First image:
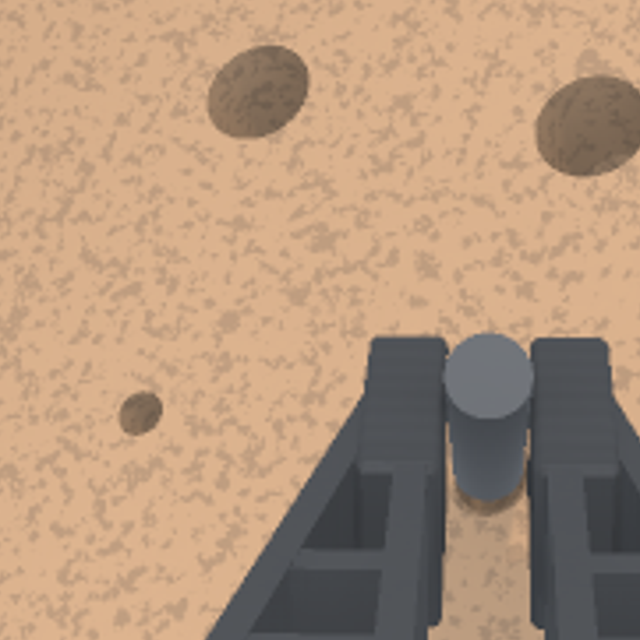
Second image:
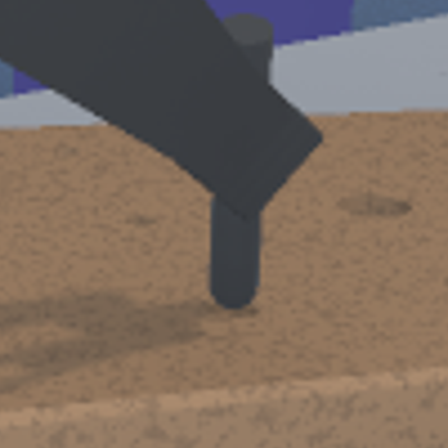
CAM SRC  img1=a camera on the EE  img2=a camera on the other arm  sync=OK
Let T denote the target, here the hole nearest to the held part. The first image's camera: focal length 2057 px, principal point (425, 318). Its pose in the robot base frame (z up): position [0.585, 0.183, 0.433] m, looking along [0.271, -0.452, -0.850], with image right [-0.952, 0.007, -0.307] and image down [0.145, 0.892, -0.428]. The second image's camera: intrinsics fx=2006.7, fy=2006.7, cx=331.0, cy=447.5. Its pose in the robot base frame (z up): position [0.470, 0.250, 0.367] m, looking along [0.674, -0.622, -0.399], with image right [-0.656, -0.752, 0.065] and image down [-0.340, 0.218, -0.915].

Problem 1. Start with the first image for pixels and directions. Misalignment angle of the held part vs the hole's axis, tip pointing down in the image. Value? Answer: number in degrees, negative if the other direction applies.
-13
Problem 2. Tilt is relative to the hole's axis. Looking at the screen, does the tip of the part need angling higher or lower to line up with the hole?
Lower
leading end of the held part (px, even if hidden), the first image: (487, 471)
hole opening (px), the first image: (488, 474)
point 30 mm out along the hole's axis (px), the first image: (352, 299)
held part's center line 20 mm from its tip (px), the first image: (488, 419)
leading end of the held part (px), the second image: (232, 303)
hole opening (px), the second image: (231, 306)
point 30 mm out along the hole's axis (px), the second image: (245, 20)
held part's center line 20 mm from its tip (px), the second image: (240, 147)
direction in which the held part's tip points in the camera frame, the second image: [-0.07, 0.72, 0.70]
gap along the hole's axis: 0.3 mm
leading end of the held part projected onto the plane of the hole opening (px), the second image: (232, 306)
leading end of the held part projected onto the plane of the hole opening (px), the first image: (488, 473)
